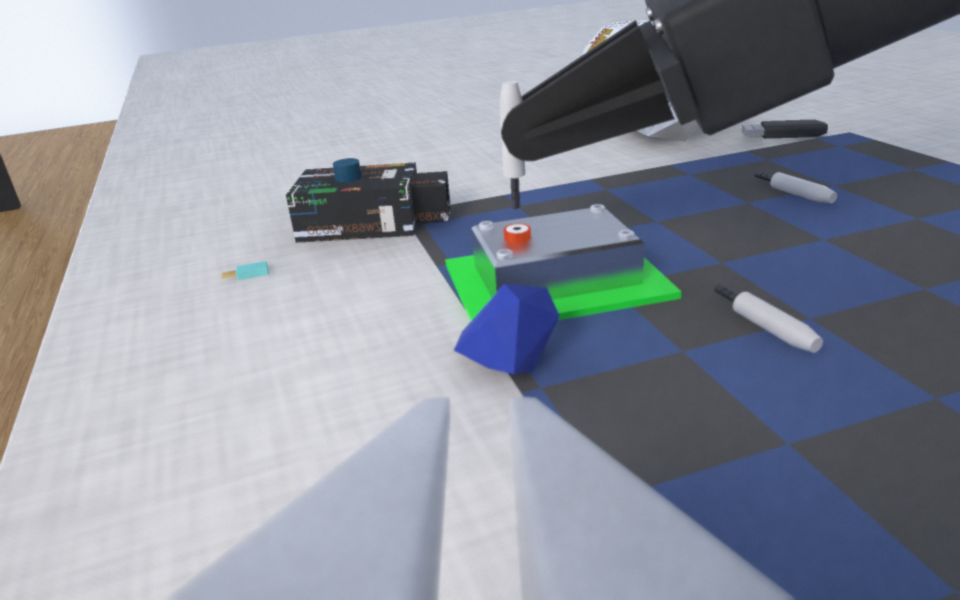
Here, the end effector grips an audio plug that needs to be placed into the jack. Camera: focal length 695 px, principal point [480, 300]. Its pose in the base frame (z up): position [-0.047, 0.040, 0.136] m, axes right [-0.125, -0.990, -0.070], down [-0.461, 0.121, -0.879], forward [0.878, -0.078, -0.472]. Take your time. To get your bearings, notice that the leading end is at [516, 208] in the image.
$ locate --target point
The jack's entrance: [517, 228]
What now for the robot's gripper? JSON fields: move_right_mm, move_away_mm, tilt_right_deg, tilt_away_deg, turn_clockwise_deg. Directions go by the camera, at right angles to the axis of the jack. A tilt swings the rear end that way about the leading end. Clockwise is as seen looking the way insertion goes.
{"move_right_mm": 0.0, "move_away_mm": 0.0, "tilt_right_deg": 0, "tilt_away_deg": 0, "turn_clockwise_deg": 0}

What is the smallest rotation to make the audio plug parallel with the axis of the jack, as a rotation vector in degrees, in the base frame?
[0, 0, 0]

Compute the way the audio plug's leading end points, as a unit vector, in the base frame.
[0.00, 0.00, -1.00]

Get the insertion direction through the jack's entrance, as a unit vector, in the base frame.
[0.00, 0.00, -1.00]
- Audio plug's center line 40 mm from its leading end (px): [511, 107]
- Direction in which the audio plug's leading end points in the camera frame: [0.07, 0.88, 0.47]
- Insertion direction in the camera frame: [0.07, 0.88, 0.47]
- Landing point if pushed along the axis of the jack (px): [517, 228]
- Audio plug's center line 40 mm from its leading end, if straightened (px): [511, 107]
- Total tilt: 0 degrees
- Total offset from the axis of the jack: 0 mm
